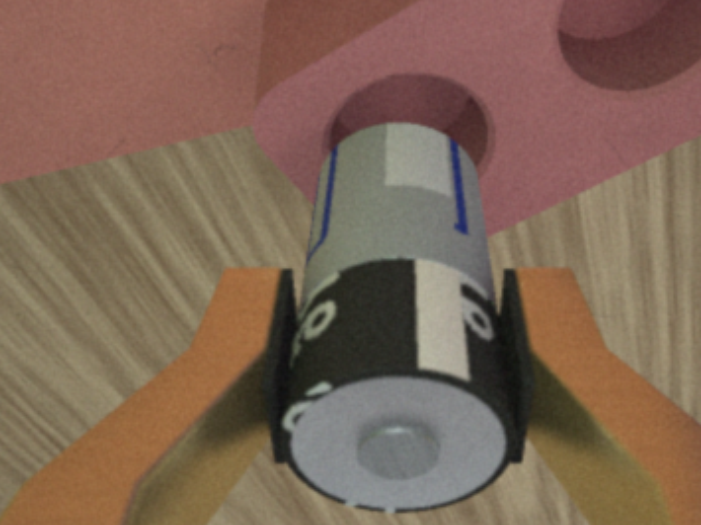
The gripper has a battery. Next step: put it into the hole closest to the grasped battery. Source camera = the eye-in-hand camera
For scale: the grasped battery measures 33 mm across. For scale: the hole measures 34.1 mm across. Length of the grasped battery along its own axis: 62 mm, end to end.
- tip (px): [398, 191]
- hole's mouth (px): [409, 147]
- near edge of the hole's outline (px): [400, 79]
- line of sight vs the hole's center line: 37°
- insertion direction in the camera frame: [-0.08, -0.64, 0.77]
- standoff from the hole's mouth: 9.7 mm
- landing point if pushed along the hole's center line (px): [394, 162]
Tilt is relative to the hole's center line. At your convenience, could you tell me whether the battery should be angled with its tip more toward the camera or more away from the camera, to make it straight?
Toward
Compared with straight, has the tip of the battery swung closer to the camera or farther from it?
farther
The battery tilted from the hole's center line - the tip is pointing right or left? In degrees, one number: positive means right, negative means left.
4
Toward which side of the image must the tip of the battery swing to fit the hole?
Left
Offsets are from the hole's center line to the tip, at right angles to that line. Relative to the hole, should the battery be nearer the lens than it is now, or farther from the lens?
Nearer
